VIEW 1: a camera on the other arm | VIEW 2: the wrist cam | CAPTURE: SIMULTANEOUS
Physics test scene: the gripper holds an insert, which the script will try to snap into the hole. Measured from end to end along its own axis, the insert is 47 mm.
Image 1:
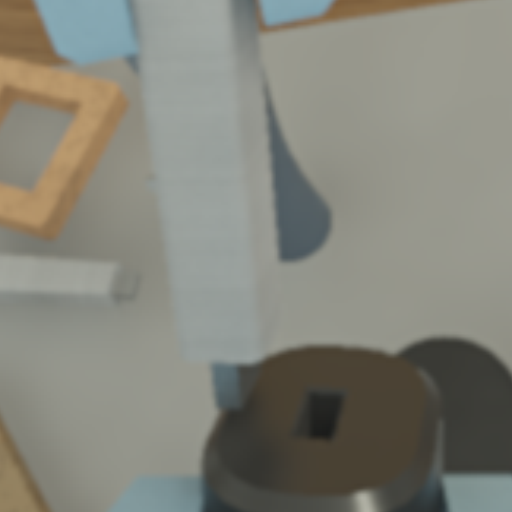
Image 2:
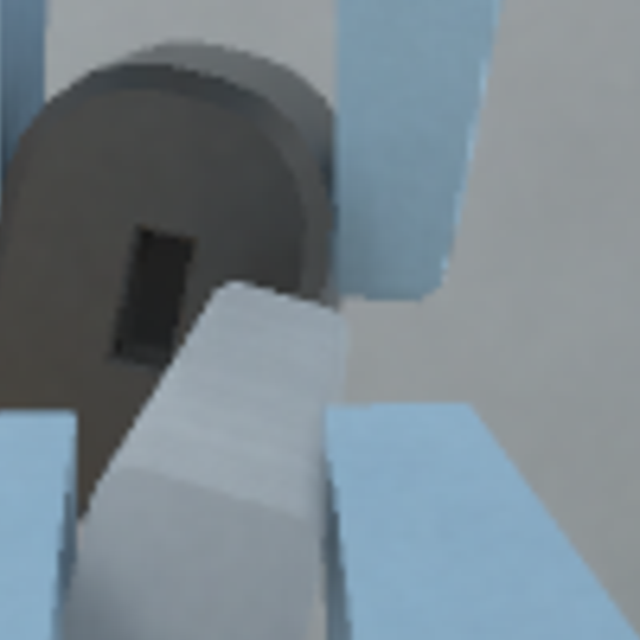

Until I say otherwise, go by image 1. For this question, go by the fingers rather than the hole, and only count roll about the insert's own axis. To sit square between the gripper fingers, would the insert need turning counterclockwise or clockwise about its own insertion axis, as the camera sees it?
Counterclockwise
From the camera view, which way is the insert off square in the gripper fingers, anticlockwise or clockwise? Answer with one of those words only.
clockwise
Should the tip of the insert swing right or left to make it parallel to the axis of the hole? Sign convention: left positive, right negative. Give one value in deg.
+4
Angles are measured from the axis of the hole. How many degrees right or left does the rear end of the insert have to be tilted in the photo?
4° right.
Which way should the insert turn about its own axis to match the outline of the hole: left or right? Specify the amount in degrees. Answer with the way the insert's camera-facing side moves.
2° right
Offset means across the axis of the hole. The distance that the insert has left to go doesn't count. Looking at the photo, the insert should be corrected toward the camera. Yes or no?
Yes
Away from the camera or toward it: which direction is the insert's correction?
Toward the camera.
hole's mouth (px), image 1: (319, 412)
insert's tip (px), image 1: (238, 390)
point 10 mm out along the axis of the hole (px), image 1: (316, 308)
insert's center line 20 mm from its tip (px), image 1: (215, 184)
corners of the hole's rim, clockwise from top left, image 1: (308, 388), (344, 391), (331, 438), (293, 434)
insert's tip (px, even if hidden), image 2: (274, 355)
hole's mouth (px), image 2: (152, 301)
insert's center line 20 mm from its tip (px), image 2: (243, 446)
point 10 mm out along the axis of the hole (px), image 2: (118, 335)
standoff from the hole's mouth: 1 mm
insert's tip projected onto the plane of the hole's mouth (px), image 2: (276, 352)
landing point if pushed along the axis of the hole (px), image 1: (239, 399)
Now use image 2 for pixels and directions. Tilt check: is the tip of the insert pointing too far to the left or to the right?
left
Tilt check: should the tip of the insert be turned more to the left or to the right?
right
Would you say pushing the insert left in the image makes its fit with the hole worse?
No
